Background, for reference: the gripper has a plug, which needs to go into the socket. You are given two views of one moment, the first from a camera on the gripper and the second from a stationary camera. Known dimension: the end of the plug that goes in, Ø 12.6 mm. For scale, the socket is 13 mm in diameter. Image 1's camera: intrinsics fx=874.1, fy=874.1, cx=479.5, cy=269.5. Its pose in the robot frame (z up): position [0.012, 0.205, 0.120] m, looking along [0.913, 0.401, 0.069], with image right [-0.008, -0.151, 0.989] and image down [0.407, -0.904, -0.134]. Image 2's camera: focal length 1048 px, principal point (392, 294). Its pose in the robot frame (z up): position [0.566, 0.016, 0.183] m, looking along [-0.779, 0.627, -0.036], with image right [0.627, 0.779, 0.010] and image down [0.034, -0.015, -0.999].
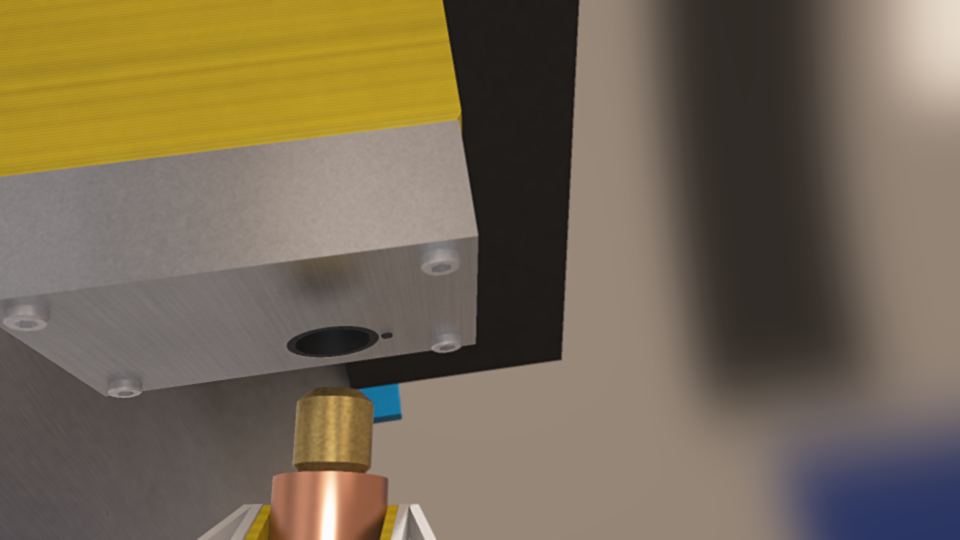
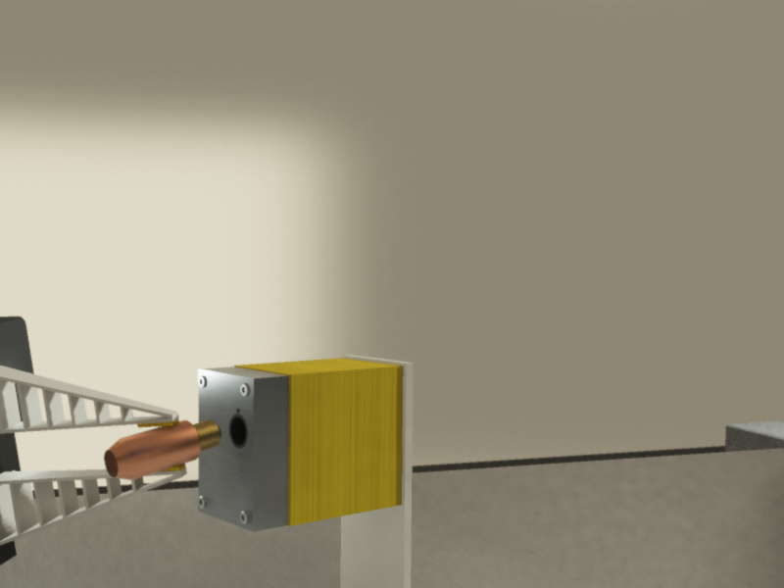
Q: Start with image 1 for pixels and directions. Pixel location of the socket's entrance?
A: (333, 342)
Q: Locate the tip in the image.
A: (336, 392)
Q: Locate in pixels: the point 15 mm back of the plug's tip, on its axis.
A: (331, 485)
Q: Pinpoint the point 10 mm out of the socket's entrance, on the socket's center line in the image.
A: (338, 398)
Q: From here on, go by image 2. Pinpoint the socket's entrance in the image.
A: (238, 431)
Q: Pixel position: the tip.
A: (215, 432)
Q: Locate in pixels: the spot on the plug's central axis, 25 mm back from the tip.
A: (167, 446)
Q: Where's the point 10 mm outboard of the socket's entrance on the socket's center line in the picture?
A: (219, 433)
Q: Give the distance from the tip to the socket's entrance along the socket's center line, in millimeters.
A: 10
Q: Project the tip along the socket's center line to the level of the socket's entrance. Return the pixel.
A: (234, 429)
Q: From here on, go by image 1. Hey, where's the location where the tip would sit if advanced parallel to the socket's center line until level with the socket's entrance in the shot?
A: (331, 336)
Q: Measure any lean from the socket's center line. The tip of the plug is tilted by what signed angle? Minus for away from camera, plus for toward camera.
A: +3°
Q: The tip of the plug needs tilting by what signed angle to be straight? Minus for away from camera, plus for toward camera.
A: -3°
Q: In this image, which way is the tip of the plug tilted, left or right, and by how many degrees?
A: Right, 8 degrees
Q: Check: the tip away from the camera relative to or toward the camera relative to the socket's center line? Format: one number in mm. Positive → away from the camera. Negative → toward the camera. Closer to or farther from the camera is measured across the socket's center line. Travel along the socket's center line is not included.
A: -3
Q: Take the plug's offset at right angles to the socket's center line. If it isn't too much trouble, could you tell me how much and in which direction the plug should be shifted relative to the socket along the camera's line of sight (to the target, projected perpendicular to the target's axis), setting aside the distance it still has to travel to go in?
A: 3 mm away from the camera
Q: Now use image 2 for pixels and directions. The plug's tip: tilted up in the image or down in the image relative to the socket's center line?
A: Up
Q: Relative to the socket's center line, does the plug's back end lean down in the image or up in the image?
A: Down
